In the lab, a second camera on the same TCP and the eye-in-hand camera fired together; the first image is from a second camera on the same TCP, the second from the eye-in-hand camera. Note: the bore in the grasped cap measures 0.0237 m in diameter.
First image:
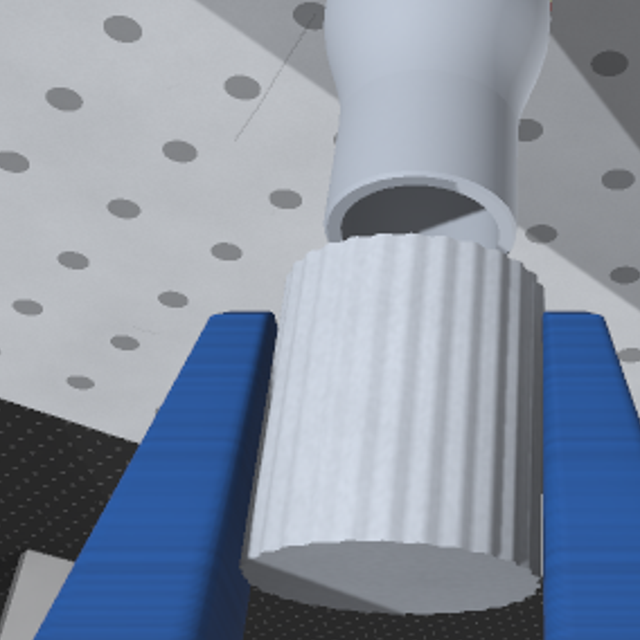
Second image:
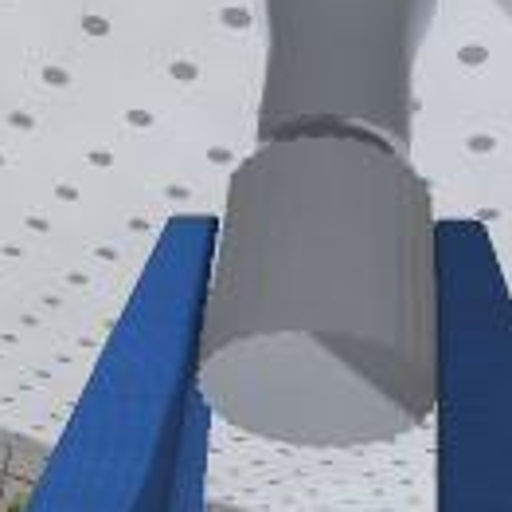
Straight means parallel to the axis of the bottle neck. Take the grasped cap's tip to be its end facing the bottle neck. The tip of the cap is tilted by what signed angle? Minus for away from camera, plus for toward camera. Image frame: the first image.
+8°
